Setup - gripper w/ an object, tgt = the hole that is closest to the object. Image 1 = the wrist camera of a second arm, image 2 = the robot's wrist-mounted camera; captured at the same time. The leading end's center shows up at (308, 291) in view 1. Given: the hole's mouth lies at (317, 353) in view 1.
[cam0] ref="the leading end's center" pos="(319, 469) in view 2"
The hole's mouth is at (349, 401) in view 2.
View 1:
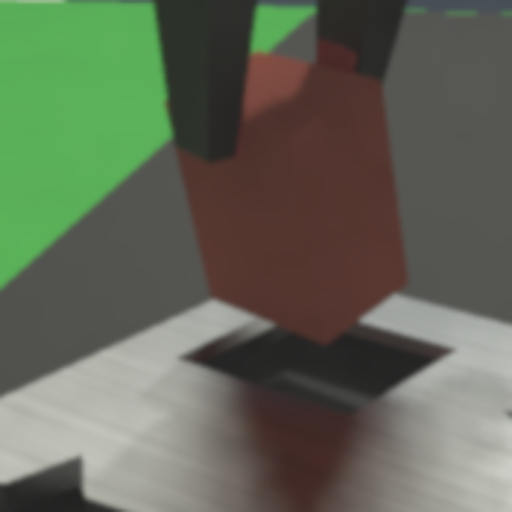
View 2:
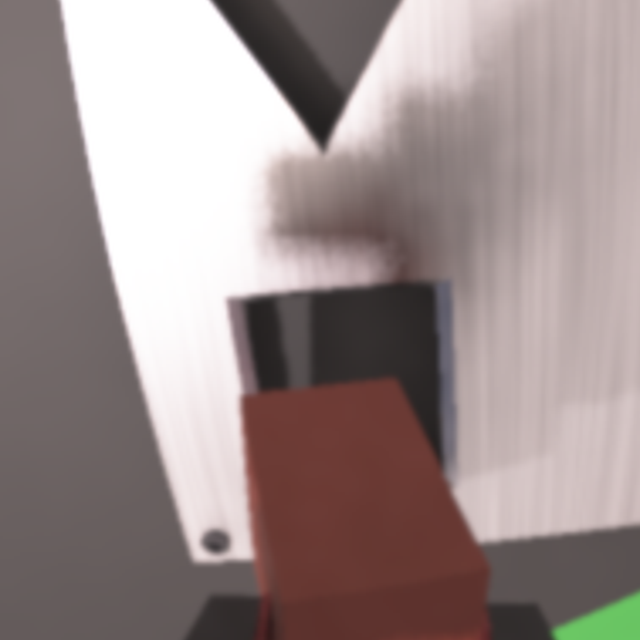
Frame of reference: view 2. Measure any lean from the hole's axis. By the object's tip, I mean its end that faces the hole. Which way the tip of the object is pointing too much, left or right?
It points too much to the left.

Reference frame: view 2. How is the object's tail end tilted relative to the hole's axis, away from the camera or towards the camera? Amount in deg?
towards, 2°

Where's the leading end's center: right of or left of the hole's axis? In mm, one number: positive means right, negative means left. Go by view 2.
-4.4

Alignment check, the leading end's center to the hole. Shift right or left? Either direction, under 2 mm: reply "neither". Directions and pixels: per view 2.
right

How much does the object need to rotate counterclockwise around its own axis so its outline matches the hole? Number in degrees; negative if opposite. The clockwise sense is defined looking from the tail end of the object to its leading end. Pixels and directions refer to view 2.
6

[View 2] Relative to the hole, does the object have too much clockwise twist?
Yes.

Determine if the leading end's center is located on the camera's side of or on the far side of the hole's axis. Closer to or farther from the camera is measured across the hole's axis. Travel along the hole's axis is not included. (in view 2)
far side

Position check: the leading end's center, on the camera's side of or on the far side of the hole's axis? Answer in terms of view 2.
far side
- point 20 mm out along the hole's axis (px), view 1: (313, 248)
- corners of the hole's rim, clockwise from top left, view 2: (239, 307), (438, 291), (446, 481), (274, 493)
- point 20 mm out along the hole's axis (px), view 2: (350, 487)
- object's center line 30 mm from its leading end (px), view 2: (367, 617)
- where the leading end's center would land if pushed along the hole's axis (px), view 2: (320, 432)
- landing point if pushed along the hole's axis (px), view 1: (310, 337)

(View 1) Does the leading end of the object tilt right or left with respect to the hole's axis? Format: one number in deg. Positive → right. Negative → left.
7

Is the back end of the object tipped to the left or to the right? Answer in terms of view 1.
left

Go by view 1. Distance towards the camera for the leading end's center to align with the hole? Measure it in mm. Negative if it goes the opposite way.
7.5
